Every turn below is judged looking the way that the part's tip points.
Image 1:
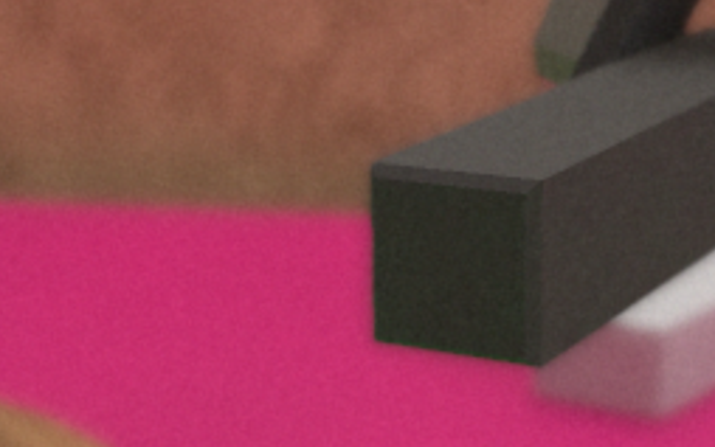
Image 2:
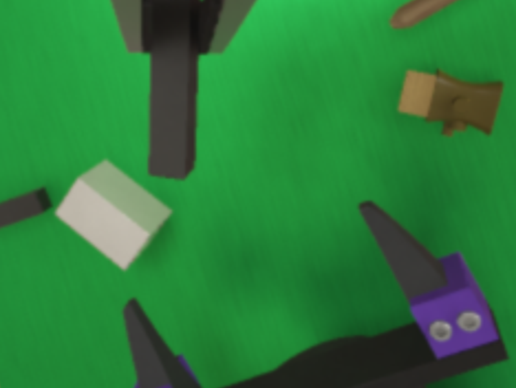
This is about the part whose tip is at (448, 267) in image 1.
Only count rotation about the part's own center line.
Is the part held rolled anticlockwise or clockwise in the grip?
clockwise

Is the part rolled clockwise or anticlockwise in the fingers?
clockwise
